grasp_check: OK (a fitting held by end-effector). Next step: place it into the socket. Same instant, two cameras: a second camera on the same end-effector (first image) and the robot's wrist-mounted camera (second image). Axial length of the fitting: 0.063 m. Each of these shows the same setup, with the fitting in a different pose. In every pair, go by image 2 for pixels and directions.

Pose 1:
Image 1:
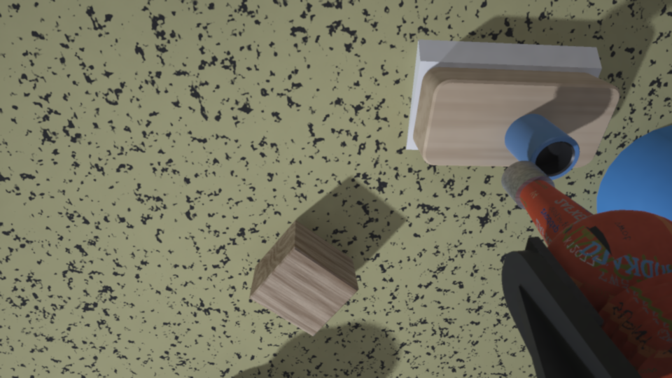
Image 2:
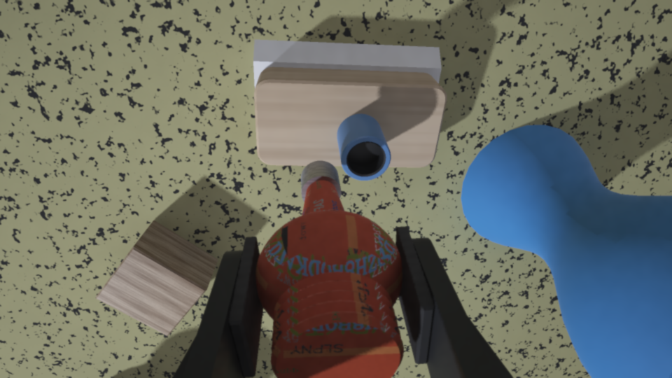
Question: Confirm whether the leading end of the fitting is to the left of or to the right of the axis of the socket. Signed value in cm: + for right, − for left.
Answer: -1.49
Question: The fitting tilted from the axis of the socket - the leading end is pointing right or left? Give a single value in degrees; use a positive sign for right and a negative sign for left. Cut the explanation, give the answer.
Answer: -1
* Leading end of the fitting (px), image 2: (319, 176)
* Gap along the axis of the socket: 0.75 cm

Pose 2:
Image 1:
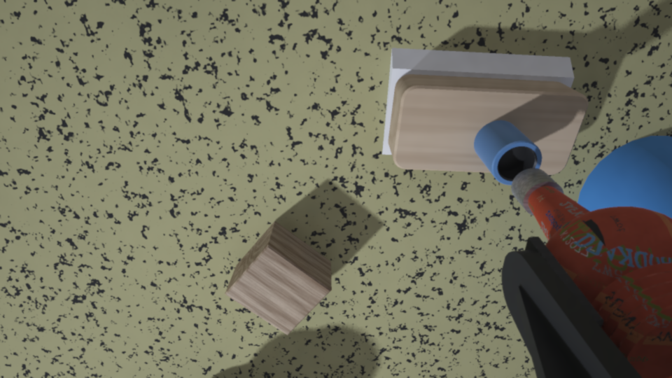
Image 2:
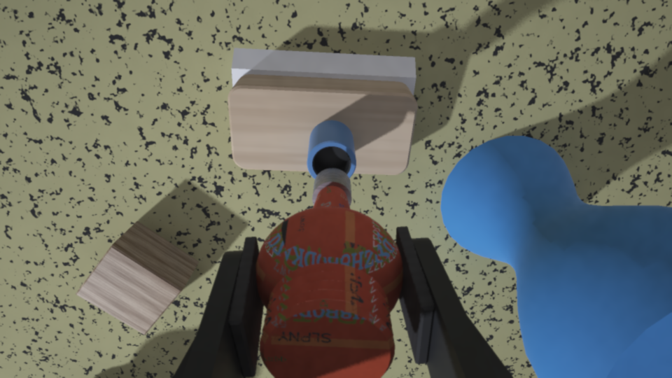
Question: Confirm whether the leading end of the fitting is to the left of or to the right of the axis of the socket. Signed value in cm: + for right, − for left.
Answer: 0.01
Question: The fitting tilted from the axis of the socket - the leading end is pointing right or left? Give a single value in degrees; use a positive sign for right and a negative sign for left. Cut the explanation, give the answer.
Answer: 1
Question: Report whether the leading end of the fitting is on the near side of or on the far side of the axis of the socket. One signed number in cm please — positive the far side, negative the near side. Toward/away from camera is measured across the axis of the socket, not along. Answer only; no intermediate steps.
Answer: 0.20
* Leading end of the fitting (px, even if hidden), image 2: (332, 184)
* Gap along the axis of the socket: 0.96 cm

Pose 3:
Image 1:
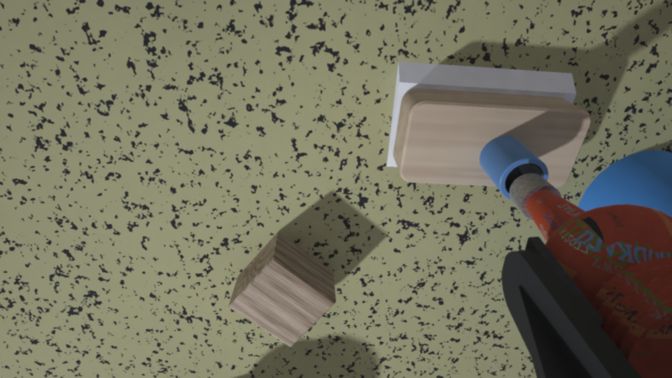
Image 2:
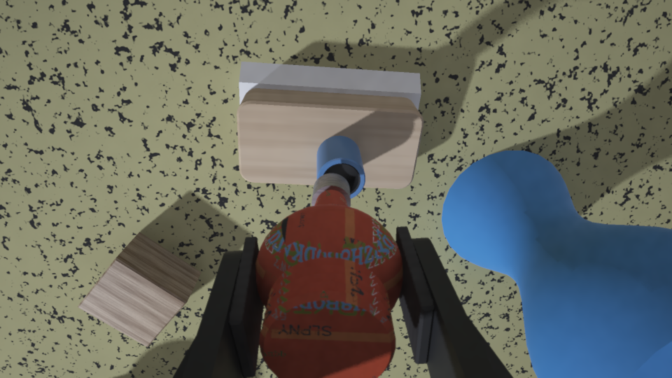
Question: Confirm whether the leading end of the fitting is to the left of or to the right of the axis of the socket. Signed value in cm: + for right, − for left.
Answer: -0.33
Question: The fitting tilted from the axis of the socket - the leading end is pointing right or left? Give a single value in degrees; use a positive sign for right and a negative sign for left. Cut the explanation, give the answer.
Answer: 2
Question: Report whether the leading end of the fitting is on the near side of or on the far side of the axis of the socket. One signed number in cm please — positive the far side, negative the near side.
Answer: -0.20
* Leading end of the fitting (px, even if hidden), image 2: (331, 189)
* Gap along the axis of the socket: 0.86 cm

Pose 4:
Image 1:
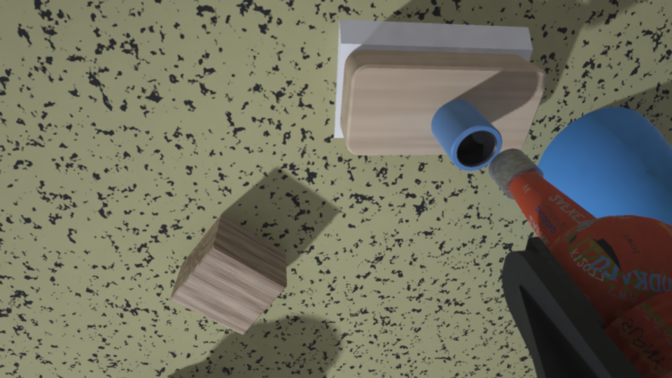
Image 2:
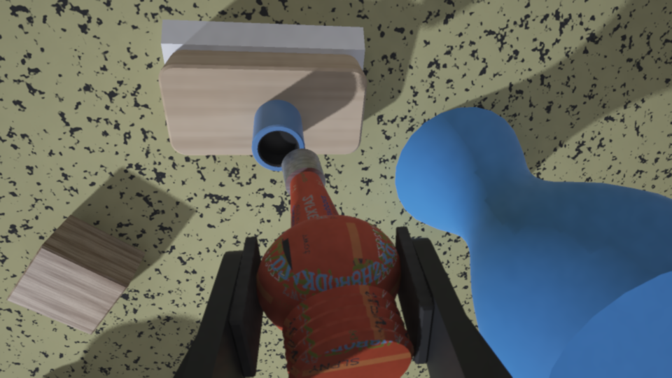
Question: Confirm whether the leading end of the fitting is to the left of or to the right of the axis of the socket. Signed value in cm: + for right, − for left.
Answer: 0.62
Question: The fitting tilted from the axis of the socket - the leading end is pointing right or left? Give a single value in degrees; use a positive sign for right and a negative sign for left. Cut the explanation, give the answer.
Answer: -5
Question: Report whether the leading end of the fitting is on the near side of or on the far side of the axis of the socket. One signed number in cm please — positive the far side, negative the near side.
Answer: 0.14
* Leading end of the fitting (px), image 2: (300, 163)
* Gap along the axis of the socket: 0.67 cm

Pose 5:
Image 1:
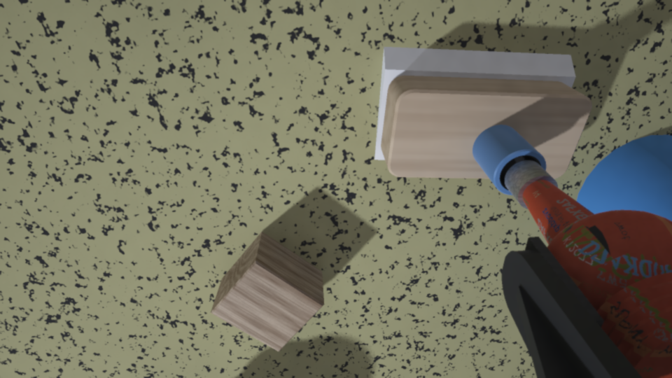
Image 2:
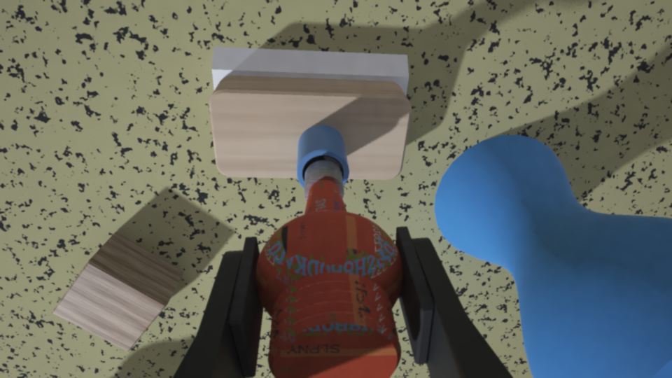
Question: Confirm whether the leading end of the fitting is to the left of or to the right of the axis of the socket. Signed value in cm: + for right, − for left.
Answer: 0.00
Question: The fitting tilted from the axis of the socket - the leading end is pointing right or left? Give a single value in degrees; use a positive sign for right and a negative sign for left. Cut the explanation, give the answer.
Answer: 0
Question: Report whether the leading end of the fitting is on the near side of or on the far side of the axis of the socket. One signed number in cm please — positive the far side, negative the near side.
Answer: 0.00
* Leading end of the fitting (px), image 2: (323, 175)
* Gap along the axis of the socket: 0.13 cm

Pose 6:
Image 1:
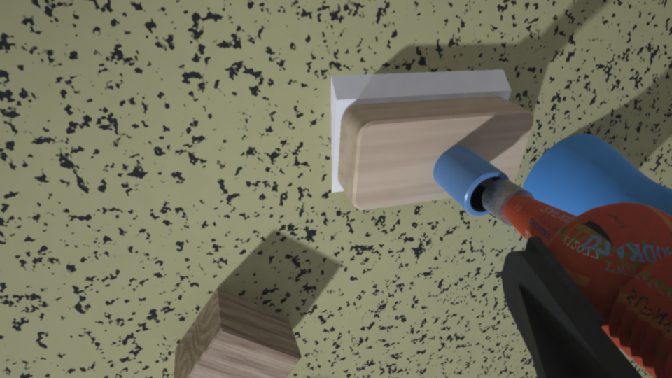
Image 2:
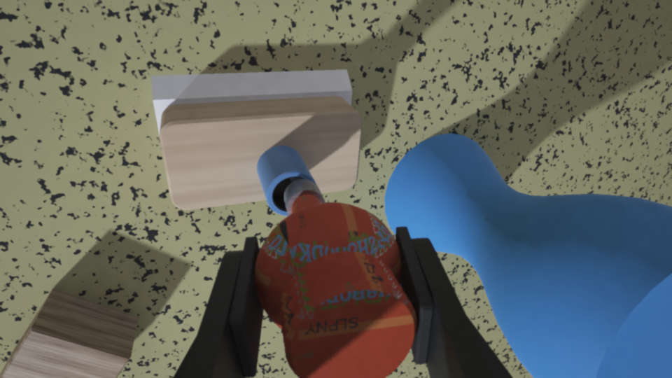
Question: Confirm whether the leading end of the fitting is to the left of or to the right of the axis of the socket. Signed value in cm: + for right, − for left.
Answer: 0.25
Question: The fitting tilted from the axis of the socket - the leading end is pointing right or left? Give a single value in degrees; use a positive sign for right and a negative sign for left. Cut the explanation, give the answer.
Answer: 3
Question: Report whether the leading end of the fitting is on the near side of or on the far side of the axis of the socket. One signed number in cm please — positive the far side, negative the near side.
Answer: 0.09
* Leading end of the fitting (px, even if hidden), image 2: (302, 195)
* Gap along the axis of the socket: 0.11 cm
